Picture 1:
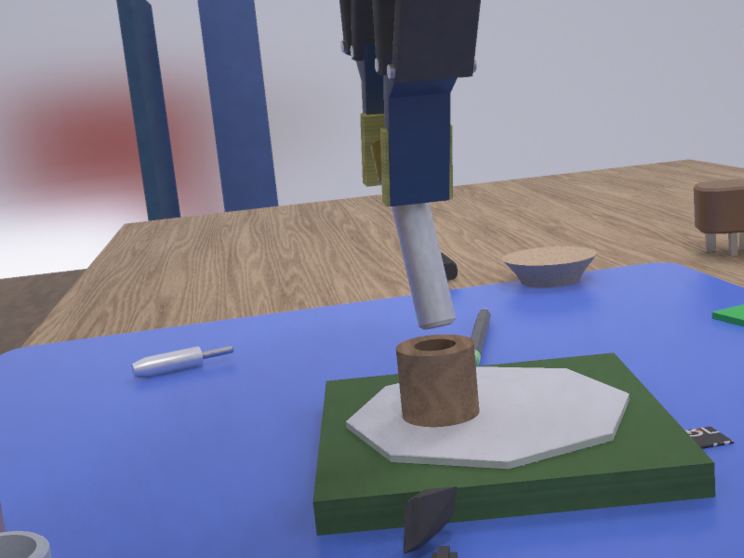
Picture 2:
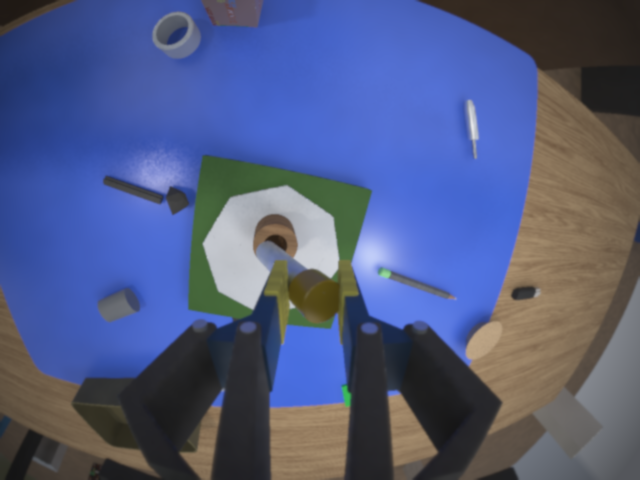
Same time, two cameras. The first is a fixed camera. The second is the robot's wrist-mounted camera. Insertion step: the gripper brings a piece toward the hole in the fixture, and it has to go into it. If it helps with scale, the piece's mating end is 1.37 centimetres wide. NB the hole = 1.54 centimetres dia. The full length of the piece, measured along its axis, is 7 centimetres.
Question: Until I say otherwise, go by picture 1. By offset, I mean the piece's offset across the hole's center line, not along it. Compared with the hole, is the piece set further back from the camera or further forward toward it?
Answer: Further forward
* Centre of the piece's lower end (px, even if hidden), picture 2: (266, 251)
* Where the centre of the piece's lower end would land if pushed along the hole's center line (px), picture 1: (440, 348)
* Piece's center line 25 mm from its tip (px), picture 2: (281, 265)

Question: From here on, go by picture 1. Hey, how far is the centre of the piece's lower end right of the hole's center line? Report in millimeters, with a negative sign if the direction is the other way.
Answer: +1.8

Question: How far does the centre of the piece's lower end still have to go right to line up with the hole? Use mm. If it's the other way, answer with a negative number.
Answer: -1.8
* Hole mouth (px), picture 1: (434, 344)
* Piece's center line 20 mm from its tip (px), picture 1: (425, 272)

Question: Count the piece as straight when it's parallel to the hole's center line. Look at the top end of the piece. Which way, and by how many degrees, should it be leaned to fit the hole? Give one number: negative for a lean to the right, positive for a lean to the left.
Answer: -7.8°
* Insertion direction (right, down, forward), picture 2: [-0.17, -0.33, 0.93]
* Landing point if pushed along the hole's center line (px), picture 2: (266, 246)
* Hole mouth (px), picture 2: (275, 245)
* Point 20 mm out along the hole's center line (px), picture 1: (430, 291)
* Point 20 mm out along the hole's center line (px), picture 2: (276, 258)

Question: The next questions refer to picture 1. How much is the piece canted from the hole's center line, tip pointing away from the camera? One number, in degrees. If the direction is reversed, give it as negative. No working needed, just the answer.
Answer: -17.8

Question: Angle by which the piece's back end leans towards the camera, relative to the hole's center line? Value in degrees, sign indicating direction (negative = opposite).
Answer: -17.8
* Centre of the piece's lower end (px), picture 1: (438, 326)

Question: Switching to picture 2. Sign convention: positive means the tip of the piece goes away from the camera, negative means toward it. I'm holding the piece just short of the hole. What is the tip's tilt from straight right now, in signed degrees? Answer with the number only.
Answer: 3.5

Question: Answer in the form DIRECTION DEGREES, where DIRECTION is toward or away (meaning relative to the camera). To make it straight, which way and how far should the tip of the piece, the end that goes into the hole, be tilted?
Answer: toward 3.5
